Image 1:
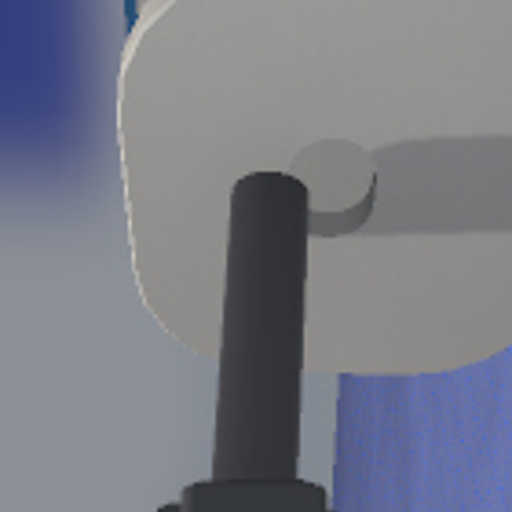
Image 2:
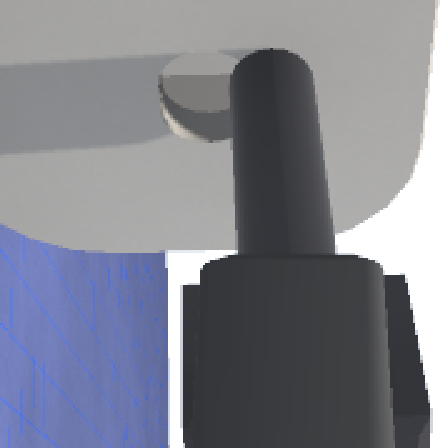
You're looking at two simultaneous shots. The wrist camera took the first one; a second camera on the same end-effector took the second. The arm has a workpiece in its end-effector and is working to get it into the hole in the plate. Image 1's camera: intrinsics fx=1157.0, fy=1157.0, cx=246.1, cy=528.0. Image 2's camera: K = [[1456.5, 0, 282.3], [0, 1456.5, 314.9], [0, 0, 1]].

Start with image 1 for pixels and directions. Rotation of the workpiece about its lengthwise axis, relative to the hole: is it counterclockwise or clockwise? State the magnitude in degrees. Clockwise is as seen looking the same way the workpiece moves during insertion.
counterclockwise, 0.2 deg
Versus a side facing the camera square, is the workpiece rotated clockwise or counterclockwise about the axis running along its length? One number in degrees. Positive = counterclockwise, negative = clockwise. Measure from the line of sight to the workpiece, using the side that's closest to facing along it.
1.9
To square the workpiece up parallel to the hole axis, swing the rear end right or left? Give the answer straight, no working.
right
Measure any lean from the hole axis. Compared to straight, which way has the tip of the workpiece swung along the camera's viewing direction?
Toward the camera
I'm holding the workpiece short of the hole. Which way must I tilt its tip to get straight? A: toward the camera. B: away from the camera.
B
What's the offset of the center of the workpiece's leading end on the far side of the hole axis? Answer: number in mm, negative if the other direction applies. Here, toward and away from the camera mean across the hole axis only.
0.9
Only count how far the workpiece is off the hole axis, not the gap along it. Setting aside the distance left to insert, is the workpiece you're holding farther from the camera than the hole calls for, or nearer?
Farther
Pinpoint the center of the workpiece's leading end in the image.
(270, 206)
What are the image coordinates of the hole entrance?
(331, 190)
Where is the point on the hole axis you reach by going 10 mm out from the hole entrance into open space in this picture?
(332, 251)
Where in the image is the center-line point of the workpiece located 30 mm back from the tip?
(256, 455)
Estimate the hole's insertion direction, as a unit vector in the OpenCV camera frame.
[0.03, -0.82, 0.58]
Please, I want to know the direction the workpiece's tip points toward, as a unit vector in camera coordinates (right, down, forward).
[0.05, -0.94, 0.35]
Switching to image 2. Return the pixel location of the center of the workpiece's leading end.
(272, 101)
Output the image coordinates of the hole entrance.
(206, 98)
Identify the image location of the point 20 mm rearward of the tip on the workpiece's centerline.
(282, 218)
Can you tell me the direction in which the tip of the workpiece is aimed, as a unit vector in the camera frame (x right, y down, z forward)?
[-0.05, -0.64, 0.76]
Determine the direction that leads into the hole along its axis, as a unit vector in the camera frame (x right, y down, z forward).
[-0.03, -0.82, 0.58]
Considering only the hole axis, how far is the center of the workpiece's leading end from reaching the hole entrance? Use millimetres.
1.7 mm
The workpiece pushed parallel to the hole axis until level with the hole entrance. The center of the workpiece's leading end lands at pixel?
(271, 89)
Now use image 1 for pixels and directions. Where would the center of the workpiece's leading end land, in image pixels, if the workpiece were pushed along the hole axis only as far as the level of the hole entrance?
(270, 196)
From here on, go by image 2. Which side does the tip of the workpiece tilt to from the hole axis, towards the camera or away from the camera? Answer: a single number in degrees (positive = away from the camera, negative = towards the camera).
14.7
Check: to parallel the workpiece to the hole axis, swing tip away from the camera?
no
